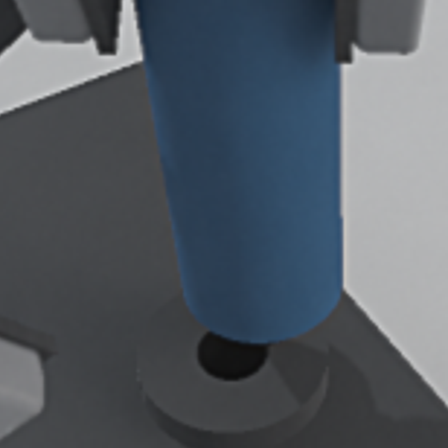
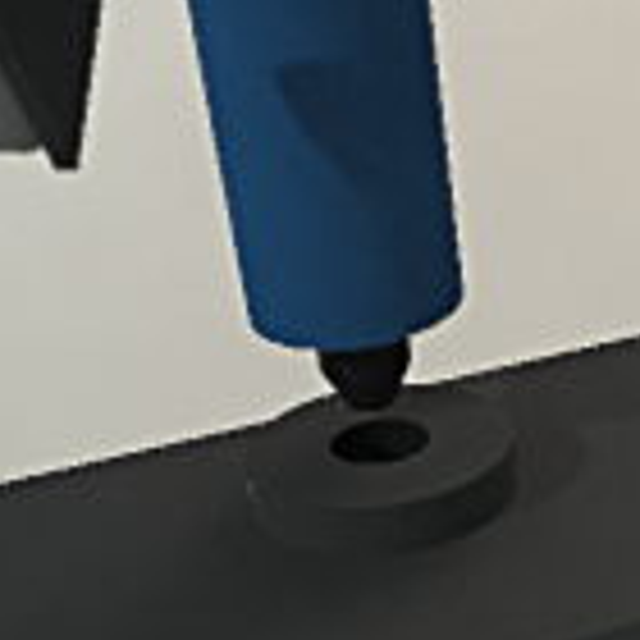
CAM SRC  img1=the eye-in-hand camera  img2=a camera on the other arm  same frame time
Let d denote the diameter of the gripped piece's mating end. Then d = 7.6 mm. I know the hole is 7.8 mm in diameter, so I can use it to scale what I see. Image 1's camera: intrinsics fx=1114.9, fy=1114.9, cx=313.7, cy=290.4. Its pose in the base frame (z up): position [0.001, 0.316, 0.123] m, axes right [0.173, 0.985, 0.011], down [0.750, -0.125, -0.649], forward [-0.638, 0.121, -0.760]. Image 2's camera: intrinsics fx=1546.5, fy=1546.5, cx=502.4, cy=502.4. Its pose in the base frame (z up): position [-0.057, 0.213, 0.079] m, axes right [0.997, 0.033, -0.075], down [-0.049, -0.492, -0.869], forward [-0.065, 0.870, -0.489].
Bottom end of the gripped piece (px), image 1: (267, 331)
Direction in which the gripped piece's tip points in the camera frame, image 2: [0.09, 0.85, 0.52]
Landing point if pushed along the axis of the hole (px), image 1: (267, 340)
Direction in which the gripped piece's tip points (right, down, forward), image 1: [0.03, 0.66, 0.75]

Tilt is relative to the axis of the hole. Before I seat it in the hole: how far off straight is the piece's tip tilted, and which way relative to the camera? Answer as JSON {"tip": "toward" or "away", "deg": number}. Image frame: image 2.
{"tip": "away", "deg": 1.8}
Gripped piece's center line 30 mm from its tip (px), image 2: (313, 26)
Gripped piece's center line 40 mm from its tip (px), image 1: (240, 31)
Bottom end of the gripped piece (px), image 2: (371, 400)
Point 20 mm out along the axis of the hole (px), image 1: (223, 227)

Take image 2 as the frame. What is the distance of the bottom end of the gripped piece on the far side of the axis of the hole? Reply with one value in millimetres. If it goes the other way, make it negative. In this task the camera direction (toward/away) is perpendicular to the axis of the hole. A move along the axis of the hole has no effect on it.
4

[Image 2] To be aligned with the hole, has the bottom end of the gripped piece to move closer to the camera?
Yes
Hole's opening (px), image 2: (380, 440)
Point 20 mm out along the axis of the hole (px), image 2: (348, 196)
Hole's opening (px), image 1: (232, 351)
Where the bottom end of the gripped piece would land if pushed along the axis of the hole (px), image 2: (373, 418)
